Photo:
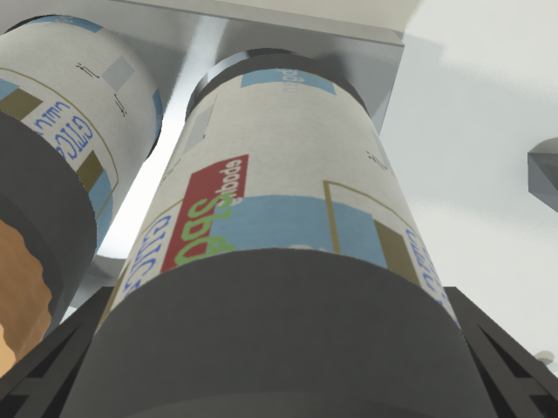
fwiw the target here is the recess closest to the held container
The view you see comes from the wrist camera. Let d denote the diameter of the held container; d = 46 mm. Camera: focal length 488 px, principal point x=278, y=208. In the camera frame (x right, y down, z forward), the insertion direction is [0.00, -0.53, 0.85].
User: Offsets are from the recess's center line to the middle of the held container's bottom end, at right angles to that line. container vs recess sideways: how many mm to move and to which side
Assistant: 2.8 mm, left

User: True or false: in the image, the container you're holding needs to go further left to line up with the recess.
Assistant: True

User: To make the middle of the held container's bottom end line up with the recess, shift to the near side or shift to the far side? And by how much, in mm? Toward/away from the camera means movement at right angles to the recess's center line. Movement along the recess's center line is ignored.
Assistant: Far side, 4.8 mm

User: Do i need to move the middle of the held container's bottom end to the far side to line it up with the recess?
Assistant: Yes

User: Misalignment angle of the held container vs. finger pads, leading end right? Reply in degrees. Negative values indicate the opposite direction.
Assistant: 0
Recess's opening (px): x=268, y=133
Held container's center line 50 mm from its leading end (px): x=278, y=274
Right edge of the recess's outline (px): x=352, y=135
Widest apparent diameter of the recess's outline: 168 px
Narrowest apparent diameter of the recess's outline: 156 px
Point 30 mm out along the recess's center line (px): x=266, y=185
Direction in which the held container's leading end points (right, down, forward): [0.00, -0.53, 0.85]
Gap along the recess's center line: 18.1 mm
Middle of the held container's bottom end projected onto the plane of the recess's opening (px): x=278, y=117
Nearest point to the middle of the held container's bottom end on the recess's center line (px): x=267, y=162
